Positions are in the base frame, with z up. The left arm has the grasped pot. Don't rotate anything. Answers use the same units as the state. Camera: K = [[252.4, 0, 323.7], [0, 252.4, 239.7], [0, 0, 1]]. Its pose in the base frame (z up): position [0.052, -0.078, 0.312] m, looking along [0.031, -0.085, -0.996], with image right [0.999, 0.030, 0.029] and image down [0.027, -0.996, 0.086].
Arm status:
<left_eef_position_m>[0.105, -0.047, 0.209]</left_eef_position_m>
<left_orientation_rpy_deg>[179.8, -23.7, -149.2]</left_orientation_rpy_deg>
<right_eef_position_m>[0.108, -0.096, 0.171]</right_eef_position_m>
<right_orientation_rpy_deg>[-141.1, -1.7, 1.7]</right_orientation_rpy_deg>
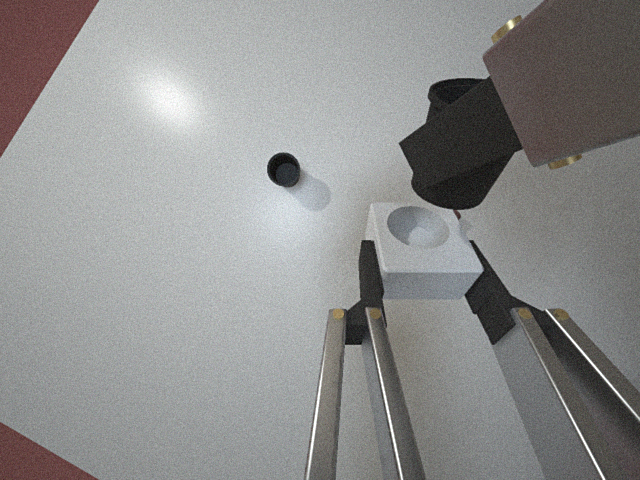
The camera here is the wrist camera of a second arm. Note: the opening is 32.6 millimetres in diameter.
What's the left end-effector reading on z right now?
0.209 m
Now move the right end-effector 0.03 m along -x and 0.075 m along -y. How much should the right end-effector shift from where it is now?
[-0.030, -0.075, 0.000]
